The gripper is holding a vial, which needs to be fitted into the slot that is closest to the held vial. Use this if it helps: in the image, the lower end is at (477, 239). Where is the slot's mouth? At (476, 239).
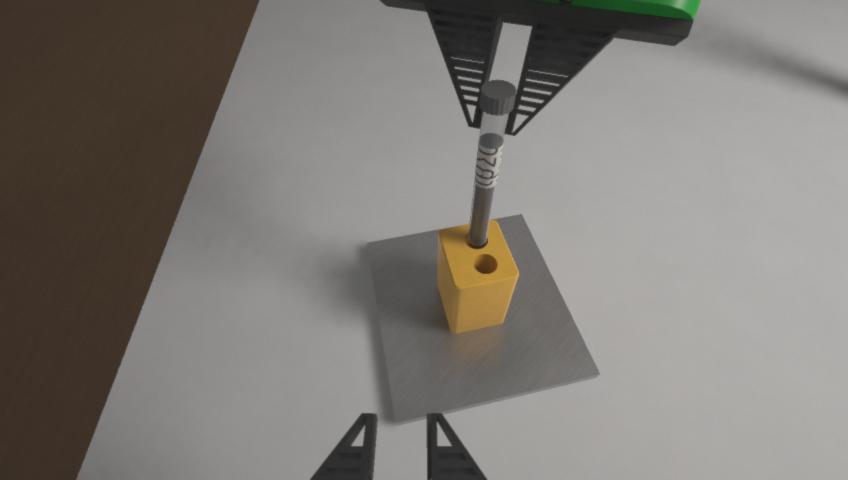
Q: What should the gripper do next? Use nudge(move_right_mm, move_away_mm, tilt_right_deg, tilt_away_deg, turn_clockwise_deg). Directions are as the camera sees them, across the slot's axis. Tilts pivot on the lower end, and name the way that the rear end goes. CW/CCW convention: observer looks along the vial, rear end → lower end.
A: nudge(-0.4, -0.4, 0, 0, 0)
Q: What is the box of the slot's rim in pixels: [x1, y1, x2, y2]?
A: [464, 230, 488, 249]
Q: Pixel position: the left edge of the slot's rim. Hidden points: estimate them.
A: (464, 238)
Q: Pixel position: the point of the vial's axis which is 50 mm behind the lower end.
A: (485, 180)
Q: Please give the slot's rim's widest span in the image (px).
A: 24 px
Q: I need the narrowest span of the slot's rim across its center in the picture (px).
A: 18 px
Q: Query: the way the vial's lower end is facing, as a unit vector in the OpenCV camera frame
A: [0.02, 0.60, 0.80]
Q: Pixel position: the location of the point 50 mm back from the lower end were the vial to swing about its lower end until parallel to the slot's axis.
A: (485, 180)
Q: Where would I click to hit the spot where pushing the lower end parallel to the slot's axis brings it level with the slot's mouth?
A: (477, 239)
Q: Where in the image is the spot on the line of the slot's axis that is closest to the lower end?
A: (476, 239)
